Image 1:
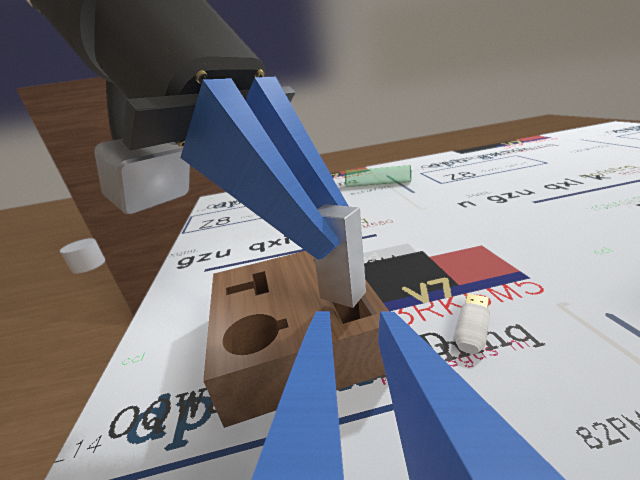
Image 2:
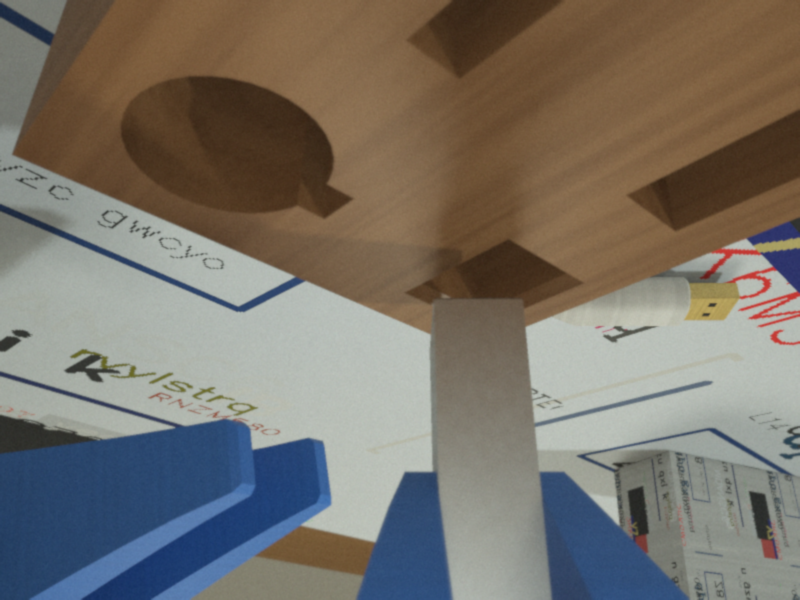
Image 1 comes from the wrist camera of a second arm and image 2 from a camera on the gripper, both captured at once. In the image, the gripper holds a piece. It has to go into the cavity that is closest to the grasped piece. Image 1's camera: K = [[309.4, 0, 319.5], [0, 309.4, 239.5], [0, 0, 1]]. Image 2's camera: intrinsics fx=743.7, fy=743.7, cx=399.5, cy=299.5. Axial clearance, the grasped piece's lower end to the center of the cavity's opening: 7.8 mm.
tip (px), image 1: (343, 295)
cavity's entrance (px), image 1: (350, 304)
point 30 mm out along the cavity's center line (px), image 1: (344, 255)
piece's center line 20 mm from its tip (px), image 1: (339, 261)
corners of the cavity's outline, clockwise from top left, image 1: (330, 297), (357, 290), (372, 312), (342, 321)
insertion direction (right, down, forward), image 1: [0.13, 0.89, 0.44]
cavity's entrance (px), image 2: (492, 288)
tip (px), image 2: (473, 323)
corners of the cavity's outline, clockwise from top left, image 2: (420, 292), (507, 248), (568, 283), (480, 321)
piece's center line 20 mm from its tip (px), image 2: (479, 439)
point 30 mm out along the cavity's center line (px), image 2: (497, 456)
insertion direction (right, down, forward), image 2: [0.03, -0.88, 0.48]
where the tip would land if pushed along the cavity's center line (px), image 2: (472, 283)
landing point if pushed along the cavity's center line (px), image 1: (344, 308)
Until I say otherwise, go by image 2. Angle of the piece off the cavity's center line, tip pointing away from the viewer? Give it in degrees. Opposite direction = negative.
0
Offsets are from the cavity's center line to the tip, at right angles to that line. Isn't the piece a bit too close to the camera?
Yes
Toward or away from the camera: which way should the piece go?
Away from the camera
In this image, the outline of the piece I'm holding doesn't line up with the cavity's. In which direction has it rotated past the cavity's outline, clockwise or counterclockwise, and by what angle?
Counterclockwise, 42°.
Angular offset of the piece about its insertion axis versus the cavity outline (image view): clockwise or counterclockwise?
counterclockwise
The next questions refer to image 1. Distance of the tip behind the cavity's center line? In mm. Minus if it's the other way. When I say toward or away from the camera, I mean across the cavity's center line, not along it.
-2
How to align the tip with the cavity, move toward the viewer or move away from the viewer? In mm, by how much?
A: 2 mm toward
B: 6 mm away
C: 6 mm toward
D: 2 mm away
D
